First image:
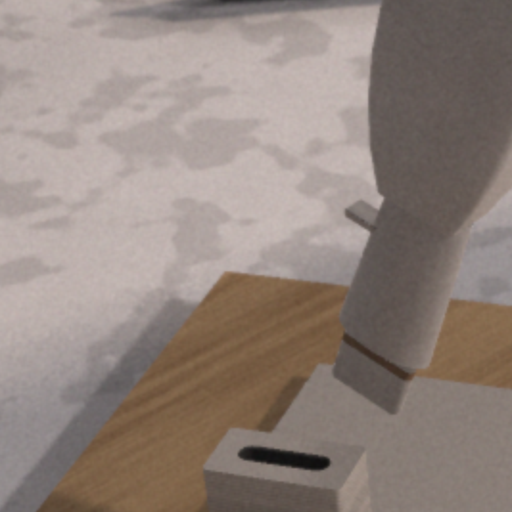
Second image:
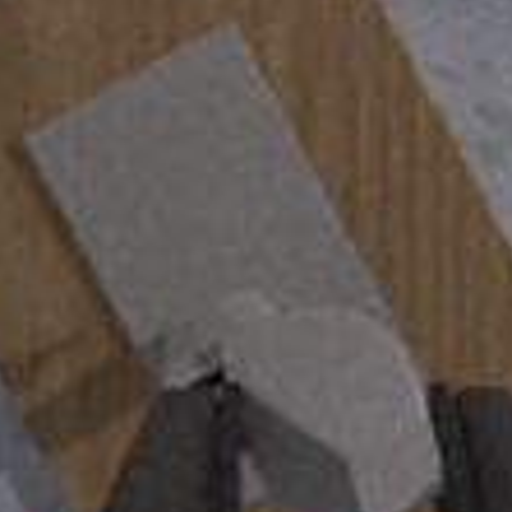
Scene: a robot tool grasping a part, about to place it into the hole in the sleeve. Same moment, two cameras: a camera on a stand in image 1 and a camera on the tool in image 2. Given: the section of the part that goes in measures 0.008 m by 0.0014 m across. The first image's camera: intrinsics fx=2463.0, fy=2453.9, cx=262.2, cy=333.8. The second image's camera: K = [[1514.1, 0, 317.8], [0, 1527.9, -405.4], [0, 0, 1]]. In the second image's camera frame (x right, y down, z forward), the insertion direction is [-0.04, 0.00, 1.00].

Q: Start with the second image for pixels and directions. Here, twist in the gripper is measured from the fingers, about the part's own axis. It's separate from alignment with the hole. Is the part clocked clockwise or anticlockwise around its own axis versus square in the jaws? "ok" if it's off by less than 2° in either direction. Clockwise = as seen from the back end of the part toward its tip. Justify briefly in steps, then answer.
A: Across its tip, its midline runs from (187, 313) to (242, 290)
Square in the fingers, that would run from (186, 304) to (243, 300)
So it's rolled about 17° anticlockwise
Answer: anticlockwise
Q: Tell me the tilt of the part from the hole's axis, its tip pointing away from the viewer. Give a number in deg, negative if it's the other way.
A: 12
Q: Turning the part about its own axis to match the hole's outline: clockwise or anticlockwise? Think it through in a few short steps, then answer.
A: Across its tip, its midline runs from (187, 313) to (242, 290)
Matched to the hole, that would run from (189, 320) to (239, 284)
So it's rolled about 14° clockwise
Answer: anticlockwise
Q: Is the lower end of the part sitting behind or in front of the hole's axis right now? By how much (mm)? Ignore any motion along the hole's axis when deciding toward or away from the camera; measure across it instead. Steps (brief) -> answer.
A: The second image: tip at (214, 302), hole at (219, 377)
The first image: tip at (365, 392), hole at (284, 458)
Let g be the gap along the axis, d the offset away from the second image's camera, and s the offset to the right in the second image
s ≈ -1.2 mm
In the second image it looks -8.7 mm out along the axis: 0.45 g + 0.89 d + 0.01 s = -8.7
In the first image it looks 5.3 mm out along the axis: 0.83 g - 0.31 d - 0.47 s = 5.3
Solving: g = 1.7 mm, d = -10.6 mm
Answer: 10.6 mm in front
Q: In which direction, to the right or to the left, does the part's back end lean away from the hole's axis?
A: right
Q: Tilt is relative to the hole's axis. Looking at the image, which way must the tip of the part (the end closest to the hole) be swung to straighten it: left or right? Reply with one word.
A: right
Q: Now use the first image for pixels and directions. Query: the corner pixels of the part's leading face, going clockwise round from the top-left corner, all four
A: (328, 374), (337, 368), (402, 411), (394, 417)
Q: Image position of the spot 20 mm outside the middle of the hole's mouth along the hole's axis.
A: (263, 271)
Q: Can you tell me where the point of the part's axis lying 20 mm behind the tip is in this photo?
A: (423, 225)
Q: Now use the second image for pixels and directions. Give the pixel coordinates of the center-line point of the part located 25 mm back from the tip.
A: (271, 356)
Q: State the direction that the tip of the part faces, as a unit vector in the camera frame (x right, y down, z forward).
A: [-0.33, 0.18, 0.93]
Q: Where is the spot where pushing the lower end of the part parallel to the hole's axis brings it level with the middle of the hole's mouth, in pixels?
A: (215, 296)
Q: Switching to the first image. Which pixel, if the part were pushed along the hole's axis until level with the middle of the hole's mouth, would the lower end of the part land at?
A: (367, 408)
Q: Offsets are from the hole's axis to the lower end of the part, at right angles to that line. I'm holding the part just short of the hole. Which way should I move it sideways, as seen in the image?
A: Left.
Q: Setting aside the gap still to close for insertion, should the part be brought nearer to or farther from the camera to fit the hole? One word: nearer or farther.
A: nearer
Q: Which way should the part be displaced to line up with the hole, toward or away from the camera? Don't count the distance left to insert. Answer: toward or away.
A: toward
